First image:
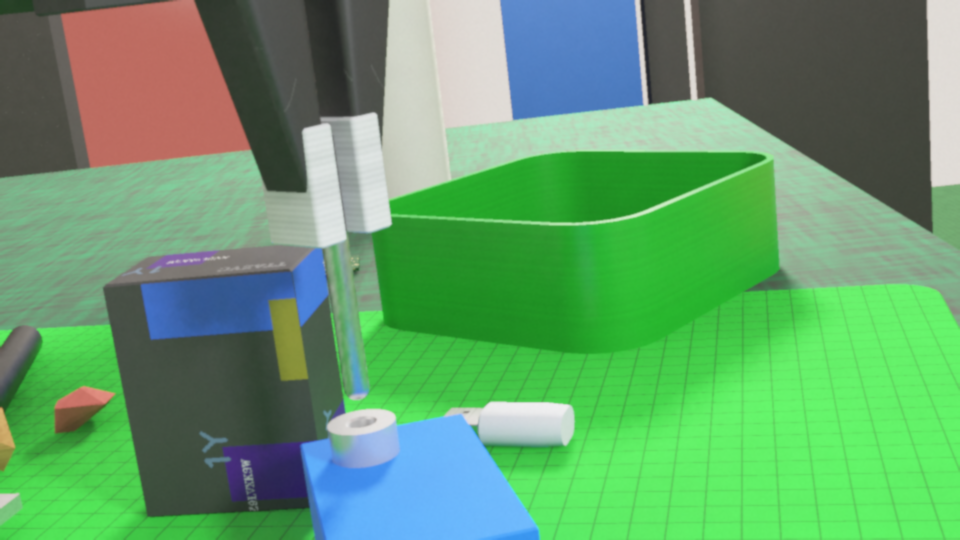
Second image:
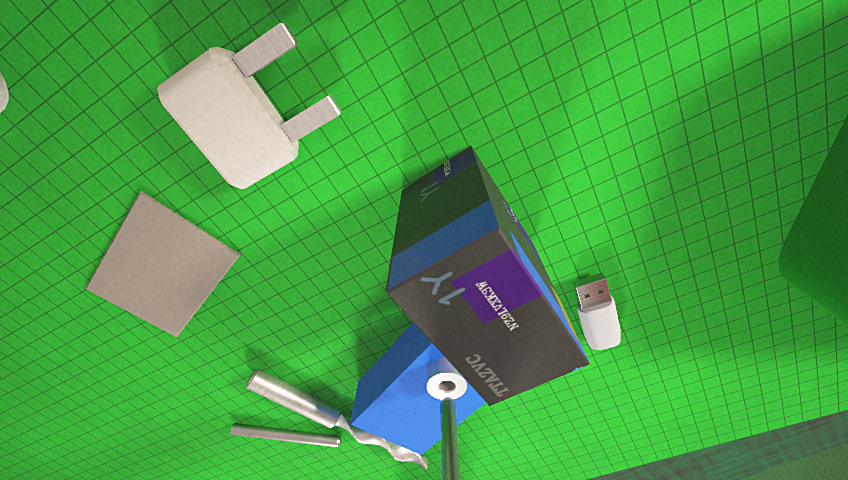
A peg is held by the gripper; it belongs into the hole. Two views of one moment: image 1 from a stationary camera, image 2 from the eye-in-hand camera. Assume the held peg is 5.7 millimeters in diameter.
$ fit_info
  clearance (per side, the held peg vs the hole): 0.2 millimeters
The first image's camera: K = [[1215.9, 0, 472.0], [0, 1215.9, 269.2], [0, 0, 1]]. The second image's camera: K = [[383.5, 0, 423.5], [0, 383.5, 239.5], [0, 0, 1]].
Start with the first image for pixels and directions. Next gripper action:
It's lined up and straight, so slide it straight in.
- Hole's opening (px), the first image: [361, 421]
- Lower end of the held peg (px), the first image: [358, 399]
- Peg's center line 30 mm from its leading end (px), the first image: [338, 266]
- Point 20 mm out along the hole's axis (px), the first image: [348, 335]
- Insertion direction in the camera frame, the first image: [0.11, 0.96, 0.24]
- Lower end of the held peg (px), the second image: [447, 398]
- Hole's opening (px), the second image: [446, 386]
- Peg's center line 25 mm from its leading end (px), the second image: [450, 467]
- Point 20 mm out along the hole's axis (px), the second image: [449, 436]
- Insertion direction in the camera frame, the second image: [0.01, -0.49, 0.87]
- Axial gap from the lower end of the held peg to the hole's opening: 5.3 mm
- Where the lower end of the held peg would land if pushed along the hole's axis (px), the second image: [447, 386]
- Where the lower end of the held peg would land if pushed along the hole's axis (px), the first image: [361, 421]
